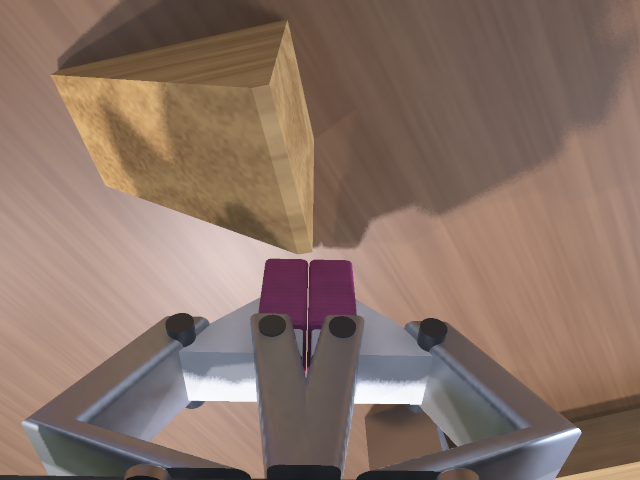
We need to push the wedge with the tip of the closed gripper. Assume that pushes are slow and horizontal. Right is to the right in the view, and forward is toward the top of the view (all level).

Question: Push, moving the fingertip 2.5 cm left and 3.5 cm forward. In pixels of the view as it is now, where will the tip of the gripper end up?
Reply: (155, 128)

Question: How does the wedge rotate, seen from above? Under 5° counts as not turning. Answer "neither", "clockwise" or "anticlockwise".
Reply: clockwise

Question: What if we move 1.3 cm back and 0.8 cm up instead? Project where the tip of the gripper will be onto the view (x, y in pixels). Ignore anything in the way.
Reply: (308, 359)
